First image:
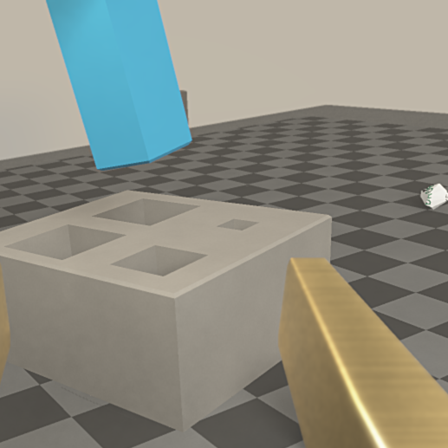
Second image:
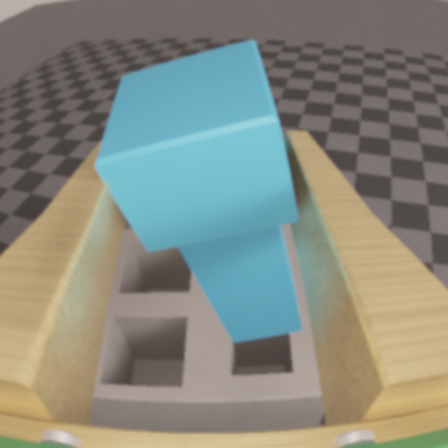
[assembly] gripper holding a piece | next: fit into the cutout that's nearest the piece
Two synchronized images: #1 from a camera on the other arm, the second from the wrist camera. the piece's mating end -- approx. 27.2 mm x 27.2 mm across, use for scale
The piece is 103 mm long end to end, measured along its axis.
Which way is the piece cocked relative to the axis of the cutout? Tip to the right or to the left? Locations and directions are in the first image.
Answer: right
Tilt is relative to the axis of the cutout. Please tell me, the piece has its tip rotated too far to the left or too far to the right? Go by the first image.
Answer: Too far to the right.
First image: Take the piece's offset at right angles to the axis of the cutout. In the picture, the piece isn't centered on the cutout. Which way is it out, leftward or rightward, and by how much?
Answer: Leftward, 2.4 mm
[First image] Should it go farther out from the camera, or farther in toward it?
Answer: Farther out from the camera, 5.0 mm.
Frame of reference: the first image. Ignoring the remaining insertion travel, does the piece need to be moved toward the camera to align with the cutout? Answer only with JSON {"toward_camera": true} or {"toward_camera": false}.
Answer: {"toward_camera": false}
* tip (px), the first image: (145, 157)
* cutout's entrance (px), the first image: (159, 259)
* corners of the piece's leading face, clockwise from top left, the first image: (102, 170), (141, 153), (188, 144), (149, 163)
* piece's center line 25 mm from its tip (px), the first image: (127, 92)
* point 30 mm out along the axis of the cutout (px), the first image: (153, 189)
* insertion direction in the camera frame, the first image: [0.08, 0.91, 0.42]
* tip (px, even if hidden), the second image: (264, 308)
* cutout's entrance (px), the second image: (261, 348)
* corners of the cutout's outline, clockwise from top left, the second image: (231, 325), (288, 321), (293, 372), (230, 375)
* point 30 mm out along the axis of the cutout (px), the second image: (260, 315)
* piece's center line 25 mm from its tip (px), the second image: (252, 276)
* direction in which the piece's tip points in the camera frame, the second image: [0.28, 0.71, 0.65]
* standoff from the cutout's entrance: 43.5 mm
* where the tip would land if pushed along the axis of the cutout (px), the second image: (264, 357)
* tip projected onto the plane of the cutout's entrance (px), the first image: (153, 264)
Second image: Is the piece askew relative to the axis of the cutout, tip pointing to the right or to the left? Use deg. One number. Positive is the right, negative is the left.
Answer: 10
